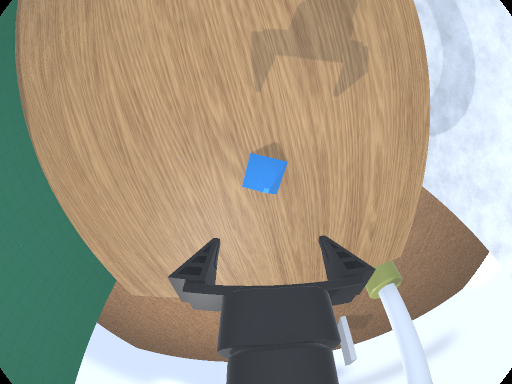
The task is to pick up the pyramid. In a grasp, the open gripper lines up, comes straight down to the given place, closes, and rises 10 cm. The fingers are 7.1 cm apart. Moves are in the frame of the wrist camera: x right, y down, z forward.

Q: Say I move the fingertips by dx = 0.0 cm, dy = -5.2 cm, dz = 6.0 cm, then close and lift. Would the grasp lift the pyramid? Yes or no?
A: No

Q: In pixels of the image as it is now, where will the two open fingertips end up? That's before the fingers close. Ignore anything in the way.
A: [231, 174] and [301, 173]
